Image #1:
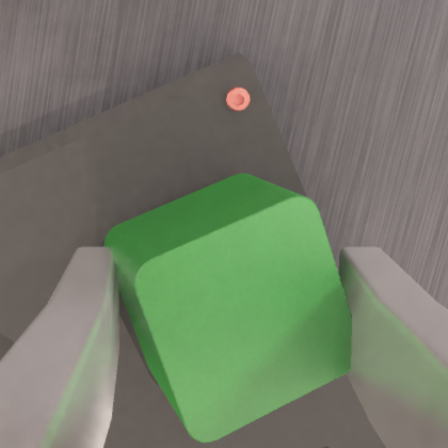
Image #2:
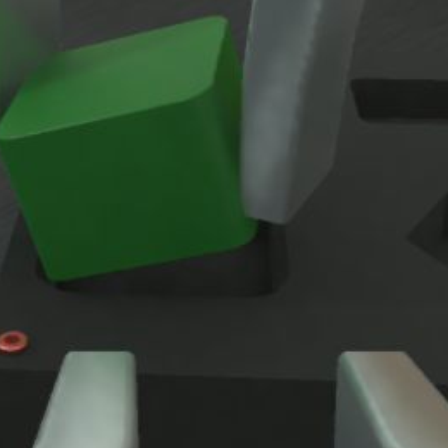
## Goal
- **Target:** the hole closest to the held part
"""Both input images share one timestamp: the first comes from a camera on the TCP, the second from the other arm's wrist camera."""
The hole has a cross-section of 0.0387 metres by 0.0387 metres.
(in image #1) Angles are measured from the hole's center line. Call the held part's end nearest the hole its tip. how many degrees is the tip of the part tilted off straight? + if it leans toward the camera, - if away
-4°

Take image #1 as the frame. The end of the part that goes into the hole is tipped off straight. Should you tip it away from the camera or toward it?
toward

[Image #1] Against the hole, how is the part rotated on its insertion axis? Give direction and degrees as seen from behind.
Clockwise 5°

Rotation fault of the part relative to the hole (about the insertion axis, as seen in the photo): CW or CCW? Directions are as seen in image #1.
CW

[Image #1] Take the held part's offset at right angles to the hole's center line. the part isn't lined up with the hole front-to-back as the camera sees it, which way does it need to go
back, away from the camera

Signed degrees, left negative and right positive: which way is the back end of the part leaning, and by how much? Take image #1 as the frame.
+16°

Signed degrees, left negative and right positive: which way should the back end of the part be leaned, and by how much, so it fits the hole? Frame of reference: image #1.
-16°

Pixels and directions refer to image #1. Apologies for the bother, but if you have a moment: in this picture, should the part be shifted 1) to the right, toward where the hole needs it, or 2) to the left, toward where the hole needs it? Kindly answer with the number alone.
1

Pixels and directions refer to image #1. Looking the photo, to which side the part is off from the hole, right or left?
Left

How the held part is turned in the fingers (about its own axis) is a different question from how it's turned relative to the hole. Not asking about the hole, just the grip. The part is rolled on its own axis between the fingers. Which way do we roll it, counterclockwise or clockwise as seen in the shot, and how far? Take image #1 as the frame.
Clockwise, 20°
